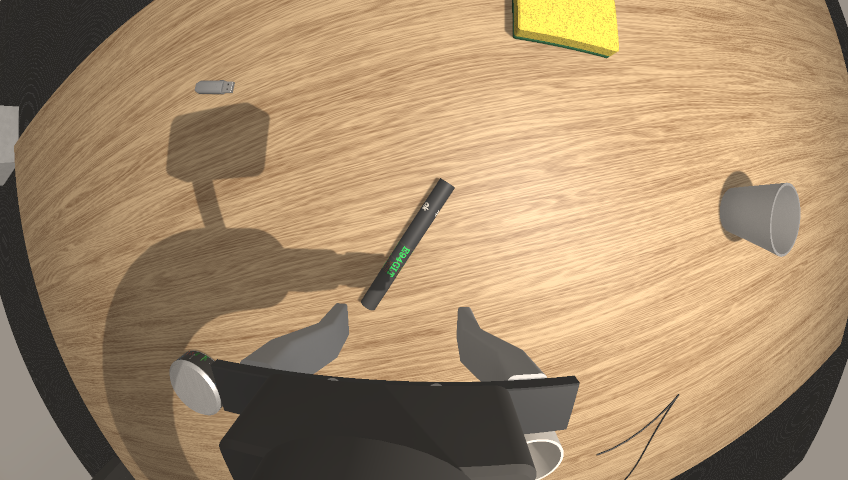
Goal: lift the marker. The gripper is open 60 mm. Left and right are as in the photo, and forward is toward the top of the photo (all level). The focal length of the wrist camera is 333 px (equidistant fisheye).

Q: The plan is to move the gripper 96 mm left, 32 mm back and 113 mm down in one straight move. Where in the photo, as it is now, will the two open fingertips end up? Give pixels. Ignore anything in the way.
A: (281, 297) and (340, 300)

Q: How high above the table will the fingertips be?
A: 30 mm

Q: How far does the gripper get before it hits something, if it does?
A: All the way

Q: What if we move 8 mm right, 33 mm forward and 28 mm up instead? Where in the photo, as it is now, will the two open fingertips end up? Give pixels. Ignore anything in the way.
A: (345, 278) and (481, 281)

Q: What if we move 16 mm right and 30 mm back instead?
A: (380, 367) and (483, 368)

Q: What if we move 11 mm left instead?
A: (329, 319) and (437, 323)

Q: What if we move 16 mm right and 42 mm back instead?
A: (380, 383) and (481, 385)

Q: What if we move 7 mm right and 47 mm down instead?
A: (373, 292) and (461, 294)

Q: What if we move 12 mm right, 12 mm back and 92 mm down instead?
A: (389, 287) and (462, 289)

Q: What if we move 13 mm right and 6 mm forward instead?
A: (370, 311) and (480, 313)

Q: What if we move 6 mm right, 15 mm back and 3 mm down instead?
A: (361, 342) and (466, 345)
